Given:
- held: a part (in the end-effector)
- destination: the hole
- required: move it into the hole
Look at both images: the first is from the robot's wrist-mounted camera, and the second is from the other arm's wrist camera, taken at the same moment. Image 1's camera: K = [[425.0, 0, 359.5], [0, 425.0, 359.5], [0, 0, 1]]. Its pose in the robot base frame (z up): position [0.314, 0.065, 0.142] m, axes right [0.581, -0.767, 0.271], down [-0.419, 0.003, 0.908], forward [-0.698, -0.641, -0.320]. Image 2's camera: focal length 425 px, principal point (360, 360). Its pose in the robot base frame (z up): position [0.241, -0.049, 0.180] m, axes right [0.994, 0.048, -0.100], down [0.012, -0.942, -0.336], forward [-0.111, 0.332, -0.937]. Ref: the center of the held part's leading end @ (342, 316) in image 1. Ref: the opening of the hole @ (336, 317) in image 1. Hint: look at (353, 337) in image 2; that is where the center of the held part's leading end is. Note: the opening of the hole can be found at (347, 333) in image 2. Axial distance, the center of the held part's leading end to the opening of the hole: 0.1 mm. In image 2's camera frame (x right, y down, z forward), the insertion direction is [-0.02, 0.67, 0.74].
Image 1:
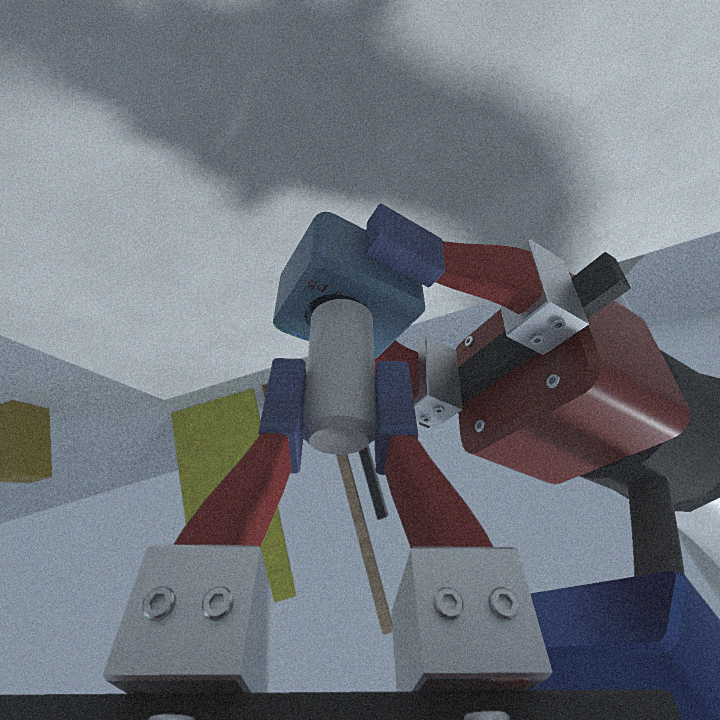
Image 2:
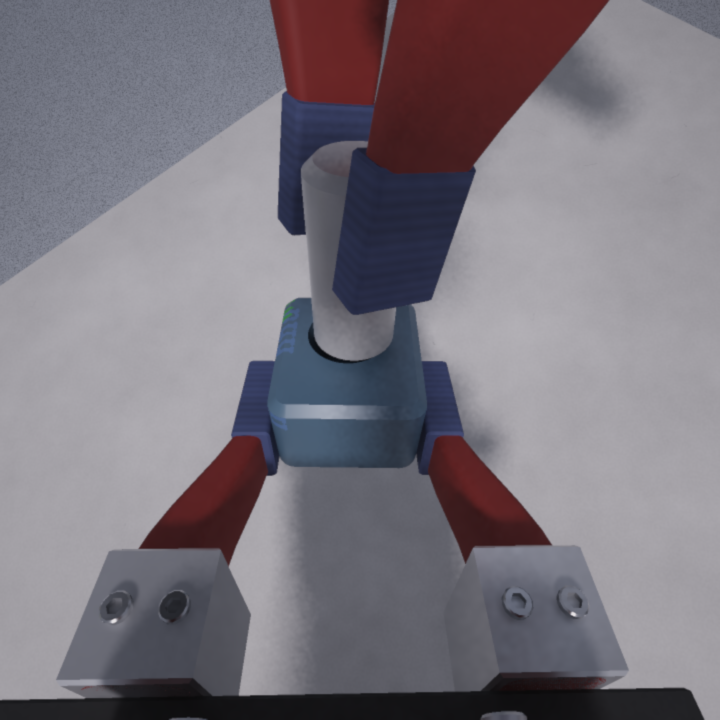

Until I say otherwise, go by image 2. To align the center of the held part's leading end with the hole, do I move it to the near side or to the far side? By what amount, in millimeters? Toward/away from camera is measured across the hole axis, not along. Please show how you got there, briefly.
Image 2: tip at (353, 337), hole at (347, 333)
Image 1: tip at (342, 316), hole at (336, 317)
Let g be the gap along the axis, d the offset away from image 2's camera, and s the offset to the right in image 2
s ≈ 1.4 mm
In image 2 it looks -0.8 mm out along the axis: 0.72 g + 0.7 d - 0.01 s = -0.8
In image 1 it looks -0.3 mm out along the axis: 0.73 g - 0.3 d - 0.61 s = -0.3
Solving: g = 0.2 mm, d = -1.3 mm
Answer: 1.3 mm to the far side
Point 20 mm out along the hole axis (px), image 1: (334, 371)
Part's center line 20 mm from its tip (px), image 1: (340, 370)
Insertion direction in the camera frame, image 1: [-0.01, -0.79, 0.61]
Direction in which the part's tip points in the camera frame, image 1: [-0.01, -0.79, 0.61]
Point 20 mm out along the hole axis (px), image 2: (347, 262)
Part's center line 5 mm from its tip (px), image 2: (353, 321)
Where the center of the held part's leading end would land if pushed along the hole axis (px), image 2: (353, 337)
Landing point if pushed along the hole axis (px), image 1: (342, 315)
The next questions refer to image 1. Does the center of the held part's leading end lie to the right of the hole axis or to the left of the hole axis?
Right
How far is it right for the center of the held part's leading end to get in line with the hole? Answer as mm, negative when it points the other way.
-1.8
